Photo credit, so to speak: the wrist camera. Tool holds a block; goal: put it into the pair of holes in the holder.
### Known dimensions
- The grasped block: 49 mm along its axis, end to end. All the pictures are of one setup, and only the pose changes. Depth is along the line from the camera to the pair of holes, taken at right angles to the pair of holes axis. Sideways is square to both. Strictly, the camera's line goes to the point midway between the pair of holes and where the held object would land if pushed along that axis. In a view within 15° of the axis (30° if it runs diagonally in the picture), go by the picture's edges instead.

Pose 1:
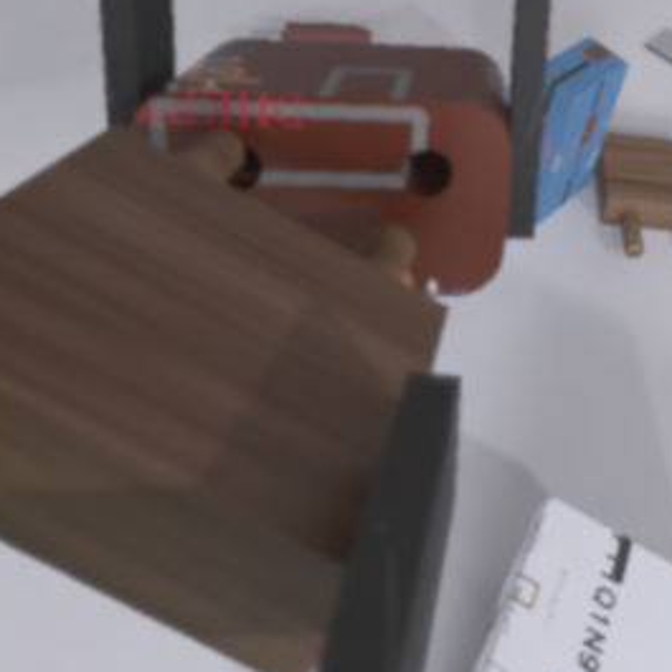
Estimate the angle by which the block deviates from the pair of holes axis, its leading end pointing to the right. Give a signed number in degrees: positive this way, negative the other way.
+6
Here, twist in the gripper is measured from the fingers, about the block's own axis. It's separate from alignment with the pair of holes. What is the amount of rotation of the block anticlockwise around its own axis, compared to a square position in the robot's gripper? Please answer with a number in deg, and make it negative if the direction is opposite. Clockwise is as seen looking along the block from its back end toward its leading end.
-26
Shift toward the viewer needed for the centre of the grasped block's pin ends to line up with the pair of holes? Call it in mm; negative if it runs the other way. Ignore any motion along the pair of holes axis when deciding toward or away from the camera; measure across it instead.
+4
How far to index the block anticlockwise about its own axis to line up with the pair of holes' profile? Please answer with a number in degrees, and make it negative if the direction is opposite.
+26
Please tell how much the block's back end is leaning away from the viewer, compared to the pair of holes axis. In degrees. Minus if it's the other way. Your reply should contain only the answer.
+3
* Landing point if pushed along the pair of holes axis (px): (312, 187)

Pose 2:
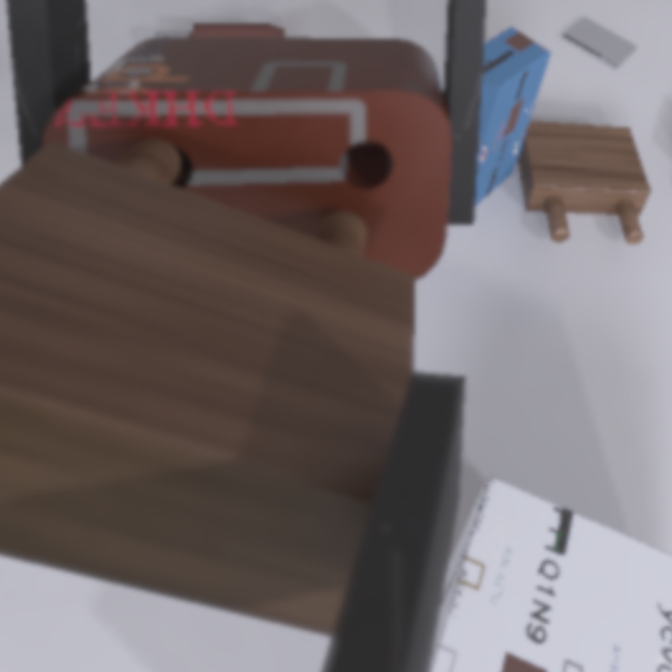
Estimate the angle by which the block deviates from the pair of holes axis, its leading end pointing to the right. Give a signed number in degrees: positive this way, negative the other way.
+3
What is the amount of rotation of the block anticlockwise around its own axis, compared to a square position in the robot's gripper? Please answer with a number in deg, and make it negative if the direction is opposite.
-24
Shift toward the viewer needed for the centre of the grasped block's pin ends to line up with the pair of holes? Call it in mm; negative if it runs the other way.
+5
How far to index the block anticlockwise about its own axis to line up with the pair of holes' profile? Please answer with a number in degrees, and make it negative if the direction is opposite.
+24
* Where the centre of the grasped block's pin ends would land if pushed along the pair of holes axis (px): (252, 194)

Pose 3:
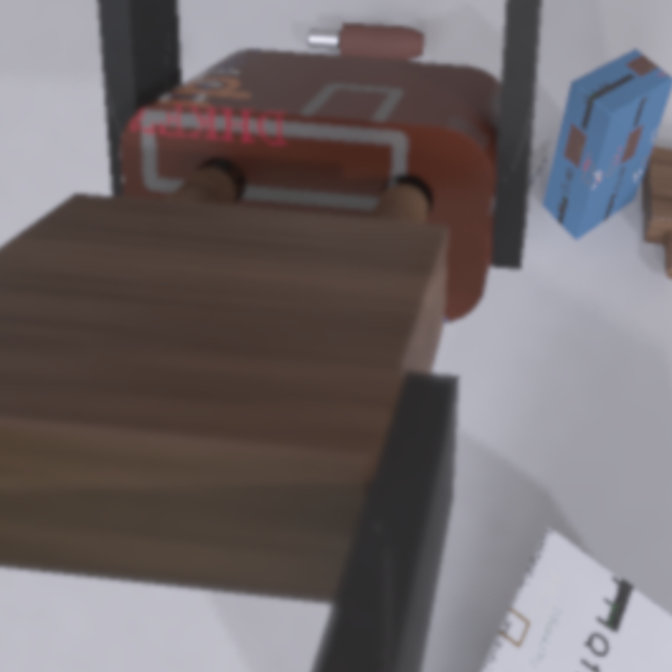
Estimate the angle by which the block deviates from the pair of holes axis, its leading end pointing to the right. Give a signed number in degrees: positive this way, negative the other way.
0
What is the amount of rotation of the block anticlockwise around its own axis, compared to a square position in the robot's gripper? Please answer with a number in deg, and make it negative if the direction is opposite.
0
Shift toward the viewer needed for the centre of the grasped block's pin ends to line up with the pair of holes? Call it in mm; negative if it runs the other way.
0
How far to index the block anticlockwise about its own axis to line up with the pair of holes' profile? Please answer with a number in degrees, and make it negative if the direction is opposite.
0
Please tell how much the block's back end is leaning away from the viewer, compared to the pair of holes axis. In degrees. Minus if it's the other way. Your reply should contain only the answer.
0
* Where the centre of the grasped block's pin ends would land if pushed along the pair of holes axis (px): (313, 189)

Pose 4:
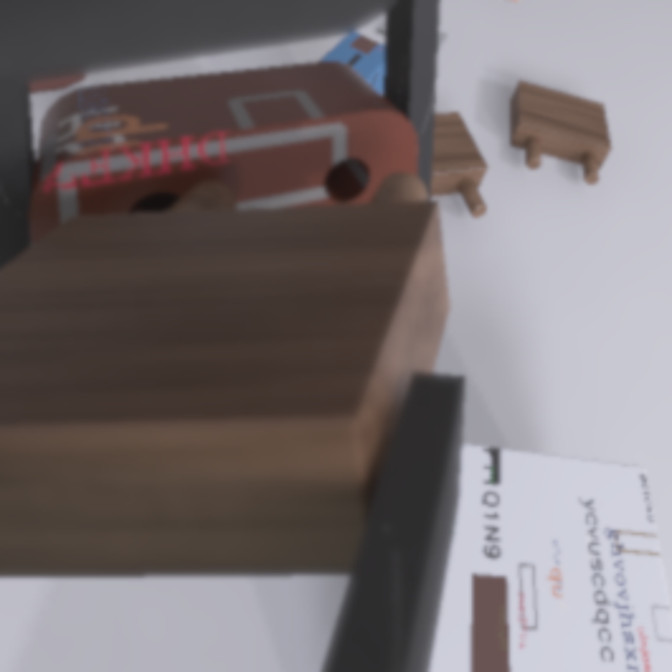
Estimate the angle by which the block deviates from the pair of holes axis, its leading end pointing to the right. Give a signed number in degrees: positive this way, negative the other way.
+32
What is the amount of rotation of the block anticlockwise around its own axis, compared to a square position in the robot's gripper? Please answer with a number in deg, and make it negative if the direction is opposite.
+8
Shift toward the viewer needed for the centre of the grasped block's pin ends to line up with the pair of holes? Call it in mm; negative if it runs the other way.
-2
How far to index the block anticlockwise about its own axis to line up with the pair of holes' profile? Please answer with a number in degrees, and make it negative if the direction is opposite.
-8
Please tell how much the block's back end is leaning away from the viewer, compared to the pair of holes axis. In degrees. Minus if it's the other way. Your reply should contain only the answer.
-15
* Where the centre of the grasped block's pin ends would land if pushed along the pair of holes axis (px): (289, 165)

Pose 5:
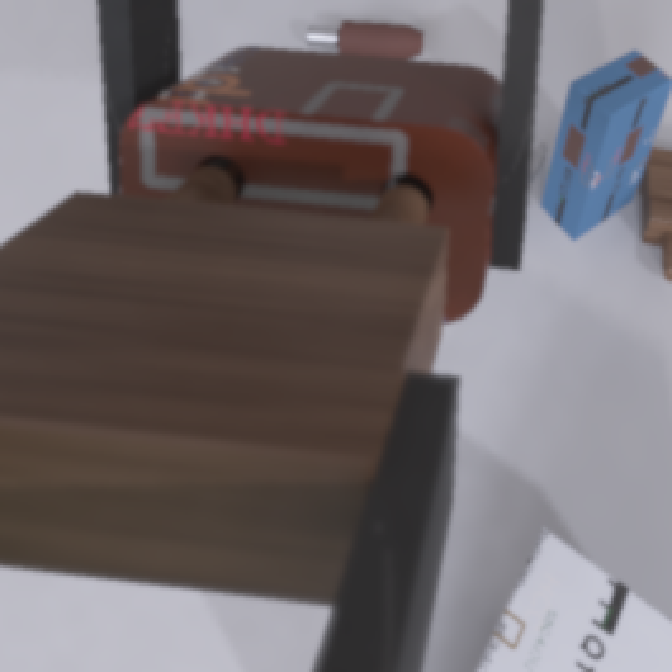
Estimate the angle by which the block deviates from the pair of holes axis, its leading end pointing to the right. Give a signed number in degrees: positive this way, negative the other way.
0
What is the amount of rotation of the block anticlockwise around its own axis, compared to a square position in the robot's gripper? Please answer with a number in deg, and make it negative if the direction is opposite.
-1
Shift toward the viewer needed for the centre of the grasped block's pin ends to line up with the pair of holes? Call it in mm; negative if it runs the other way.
0
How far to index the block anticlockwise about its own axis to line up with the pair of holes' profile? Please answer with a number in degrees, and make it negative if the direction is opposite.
0
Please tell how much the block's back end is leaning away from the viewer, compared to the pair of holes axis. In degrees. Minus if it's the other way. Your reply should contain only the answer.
0
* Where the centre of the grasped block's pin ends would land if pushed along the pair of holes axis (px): (312, 191)

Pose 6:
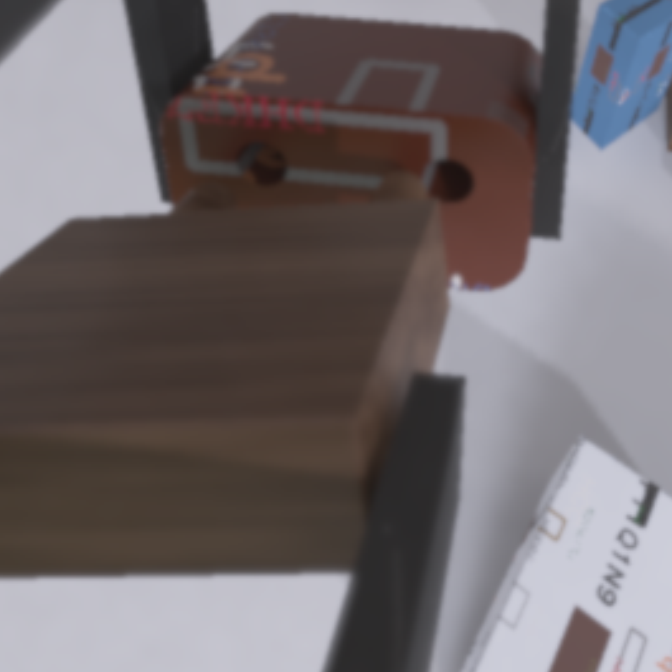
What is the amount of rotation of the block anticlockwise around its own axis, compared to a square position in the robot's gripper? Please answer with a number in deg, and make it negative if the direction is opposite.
+9
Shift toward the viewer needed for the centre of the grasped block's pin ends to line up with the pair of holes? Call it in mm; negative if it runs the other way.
+4
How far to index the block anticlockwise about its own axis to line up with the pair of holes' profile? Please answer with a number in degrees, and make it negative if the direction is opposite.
-9
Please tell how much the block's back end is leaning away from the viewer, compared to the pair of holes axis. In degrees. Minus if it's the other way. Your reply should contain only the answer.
-10
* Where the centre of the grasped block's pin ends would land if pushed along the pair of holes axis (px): (317, 181)

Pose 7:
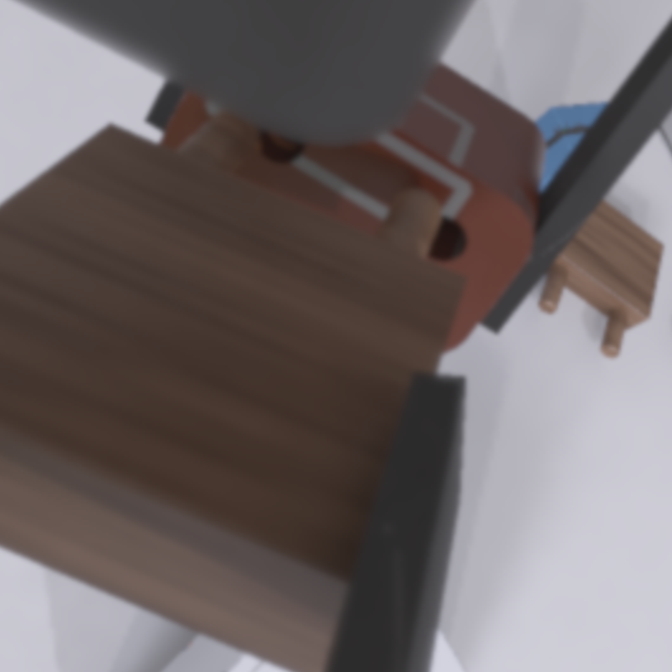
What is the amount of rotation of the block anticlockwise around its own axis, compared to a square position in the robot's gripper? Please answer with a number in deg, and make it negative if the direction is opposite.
-19
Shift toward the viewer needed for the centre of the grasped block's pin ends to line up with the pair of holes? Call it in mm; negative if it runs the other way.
-2
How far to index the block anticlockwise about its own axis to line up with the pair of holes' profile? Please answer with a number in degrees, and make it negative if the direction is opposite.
-10
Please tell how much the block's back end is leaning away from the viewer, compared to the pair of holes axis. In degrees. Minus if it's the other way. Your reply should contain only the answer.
+6
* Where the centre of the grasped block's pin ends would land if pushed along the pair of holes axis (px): (335, 157)

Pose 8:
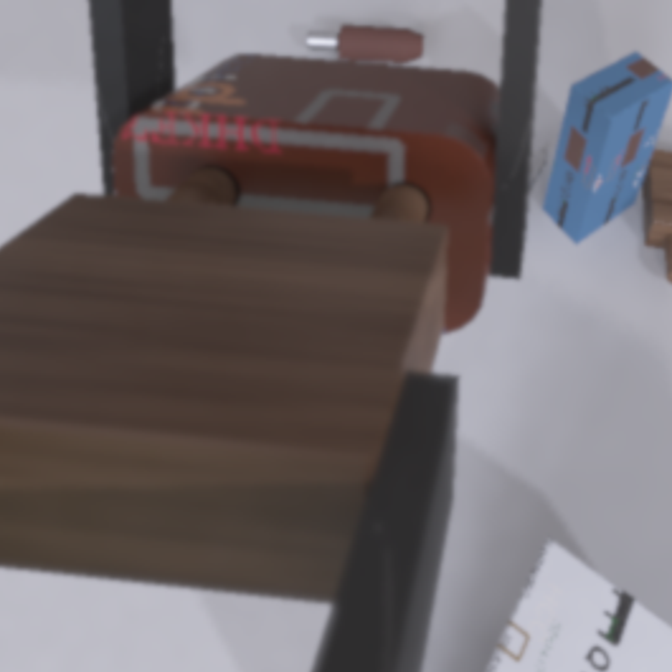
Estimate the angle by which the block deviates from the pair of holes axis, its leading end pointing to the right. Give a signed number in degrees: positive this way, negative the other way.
0
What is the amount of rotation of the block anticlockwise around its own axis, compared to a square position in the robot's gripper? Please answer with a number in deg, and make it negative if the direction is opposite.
0
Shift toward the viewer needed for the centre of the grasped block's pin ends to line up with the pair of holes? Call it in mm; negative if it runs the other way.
0
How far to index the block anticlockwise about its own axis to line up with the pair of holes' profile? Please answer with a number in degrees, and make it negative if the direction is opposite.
0
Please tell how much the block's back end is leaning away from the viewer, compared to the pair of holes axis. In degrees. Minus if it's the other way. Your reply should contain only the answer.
0
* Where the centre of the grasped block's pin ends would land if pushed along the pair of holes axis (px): (308, 196)
